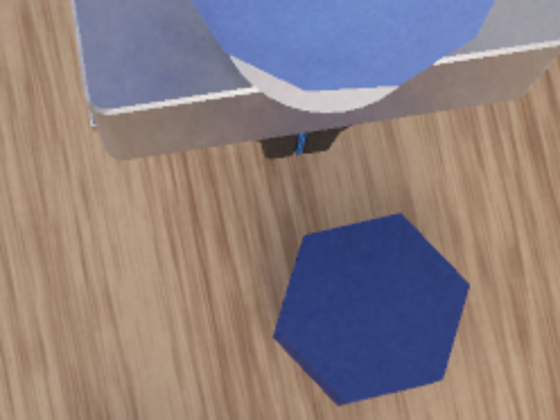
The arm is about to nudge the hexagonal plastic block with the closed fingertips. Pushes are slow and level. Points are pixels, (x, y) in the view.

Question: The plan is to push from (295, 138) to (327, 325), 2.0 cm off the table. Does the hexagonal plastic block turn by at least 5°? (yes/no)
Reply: yes

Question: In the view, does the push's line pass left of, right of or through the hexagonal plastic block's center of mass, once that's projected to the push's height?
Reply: Left of it

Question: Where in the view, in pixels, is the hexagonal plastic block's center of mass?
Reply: (368, 311)

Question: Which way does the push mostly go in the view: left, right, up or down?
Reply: down
